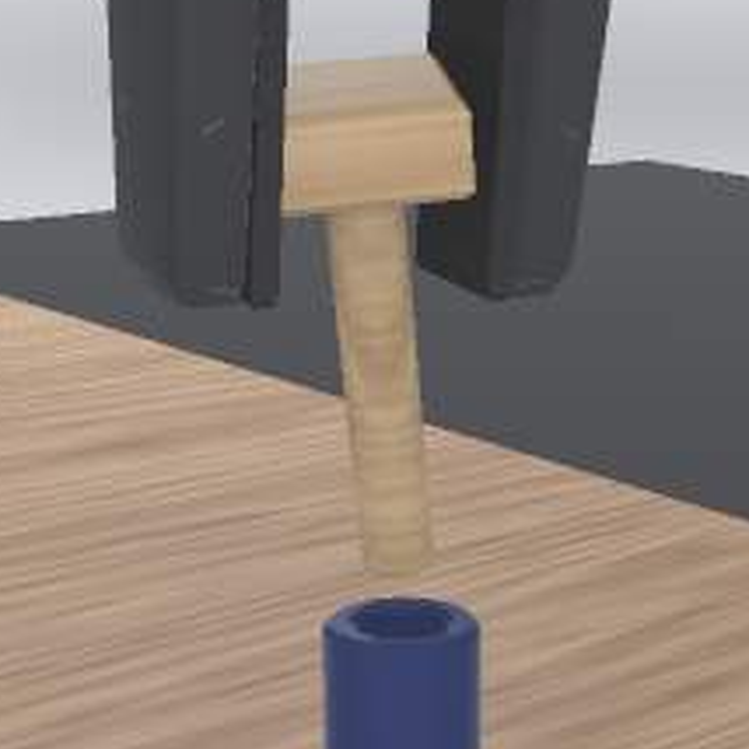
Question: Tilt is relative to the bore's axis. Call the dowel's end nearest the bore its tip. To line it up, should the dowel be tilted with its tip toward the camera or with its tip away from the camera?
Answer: Tilt it 10.1° with its tip toward the camera.
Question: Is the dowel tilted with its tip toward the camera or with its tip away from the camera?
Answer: It's tilted 10.1° with its tip away from the camera.
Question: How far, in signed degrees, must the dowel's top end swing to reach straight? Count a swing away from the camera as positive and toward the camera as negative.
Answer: +10.1°
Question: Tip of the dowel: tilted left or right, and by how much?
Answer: Right by 4.4°
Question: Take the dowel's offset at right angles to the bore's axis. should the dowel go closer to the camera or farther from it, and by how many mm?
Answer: closer to the camera, 8.1 mm
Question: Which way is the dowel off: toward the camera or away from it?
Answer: Away from the camera, 8.1 mm.
